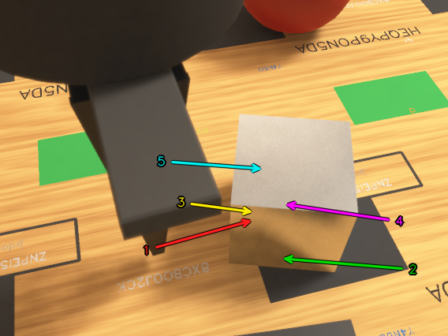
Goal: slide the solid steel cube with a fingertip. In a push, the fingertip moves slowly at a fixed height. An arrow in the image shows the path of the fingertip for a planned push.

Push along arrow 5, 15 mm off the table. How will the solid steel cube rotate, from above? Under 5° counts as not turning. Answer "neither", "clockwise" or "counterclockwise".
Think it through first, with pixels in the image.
The push goes from [172, 162] to [259, 168].
In the image, it goes mostly right.
The center of mass is at [287, 194]. Projected to the push's height, it's at [285, 205].
The push's line passes above the center of mass.
Pushing right, above the center of mass, turns it clockwise.
Answer: clockwise
